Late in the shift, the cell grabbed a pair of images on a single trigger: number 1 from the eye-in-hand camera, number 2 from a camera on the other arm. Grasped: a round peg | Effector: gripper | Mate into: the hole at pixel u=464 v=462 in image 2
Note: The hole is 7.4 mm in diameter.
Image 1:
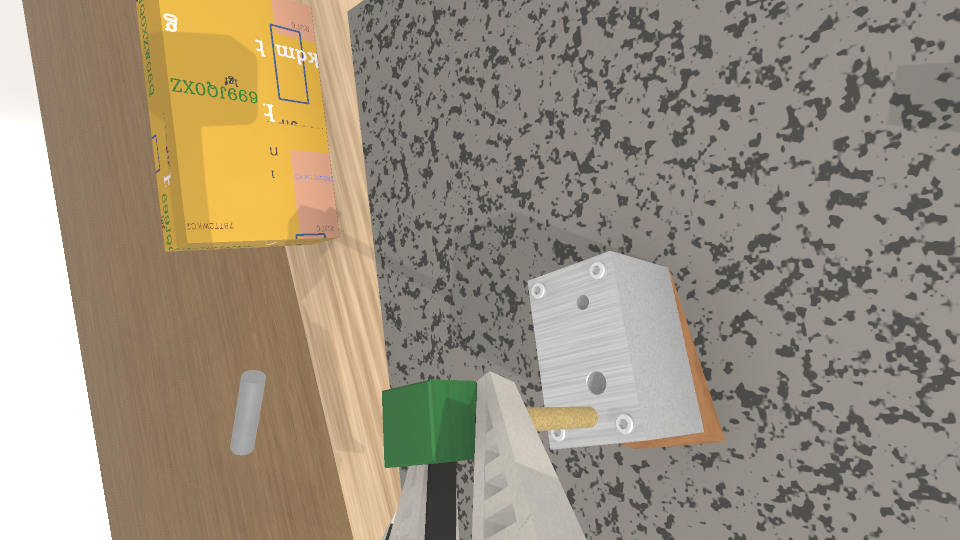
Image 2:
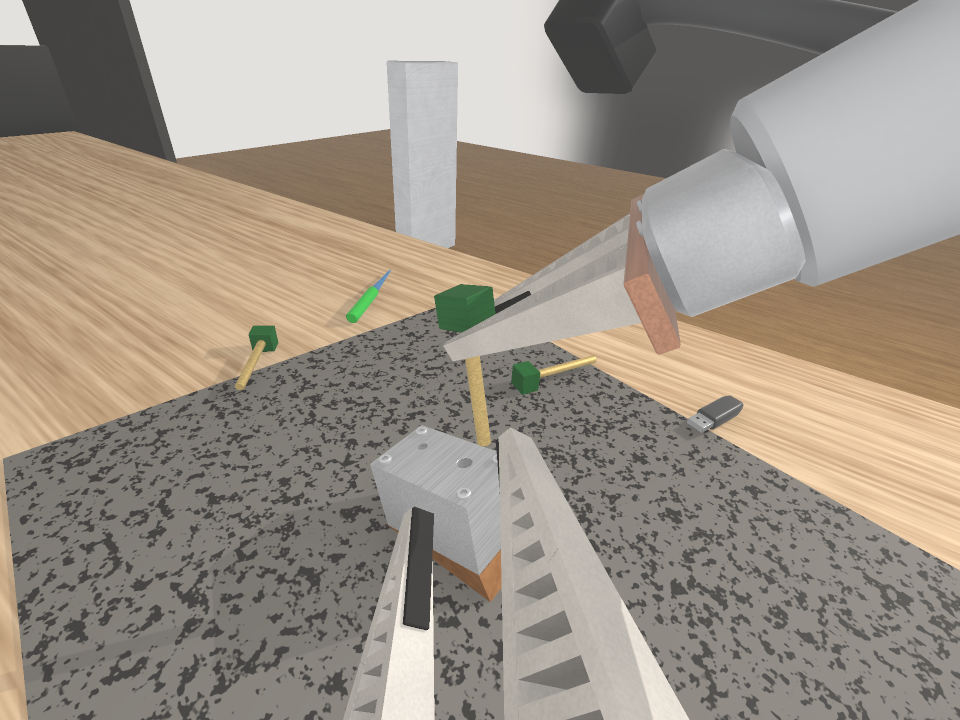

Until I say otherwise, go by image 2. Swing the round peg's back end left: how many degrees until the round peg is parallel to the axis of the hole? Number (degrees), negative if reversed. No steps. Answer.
+1.1
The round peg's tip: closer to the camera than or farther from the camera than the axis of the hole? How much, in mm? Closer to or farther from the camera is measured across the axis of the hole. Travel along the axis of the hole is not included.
Closer, 4.5 mm
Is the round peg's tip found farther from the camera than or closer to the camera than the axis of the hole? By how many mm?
Closer, 4.5 mm
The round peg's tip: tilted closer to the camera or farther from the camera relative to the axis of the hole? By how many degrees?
Closer, 2.4°
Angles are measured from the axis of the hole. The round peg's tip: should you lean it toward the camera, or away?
away
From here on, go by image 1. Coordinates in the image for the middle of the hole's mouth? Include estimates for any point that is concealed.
[596, 383]
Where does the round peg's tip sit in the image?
[589, 416]
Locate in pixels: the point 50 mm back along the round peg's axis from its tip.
[475, 421]
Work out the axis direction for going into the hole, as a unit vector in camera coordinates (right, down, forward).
[0.71, 0.14, 0.69]
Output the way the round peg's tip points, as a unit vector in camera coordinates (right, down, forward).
[0.68, 0.17, 0.71]
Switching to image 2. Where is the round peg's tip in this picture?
[484, 442]
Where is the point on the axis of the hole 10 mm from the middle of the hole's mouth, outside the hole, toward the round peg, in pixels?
[461, 445]
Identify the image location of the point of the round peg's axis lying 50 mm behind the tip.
[470, 340]
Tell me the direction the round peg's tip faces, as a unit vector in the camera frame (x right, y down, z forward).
[0.12, 0.91, 0.40]
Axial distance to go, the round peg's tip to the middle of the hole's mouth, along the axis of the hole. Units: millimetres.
12.4 mm
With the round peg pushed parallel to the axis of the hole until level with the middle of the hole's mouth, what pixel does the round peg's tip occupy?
[487, 464]
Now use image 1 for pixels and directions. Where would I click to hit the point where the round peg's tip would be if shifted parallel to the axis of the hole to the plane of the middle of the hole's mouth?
[612, 415]
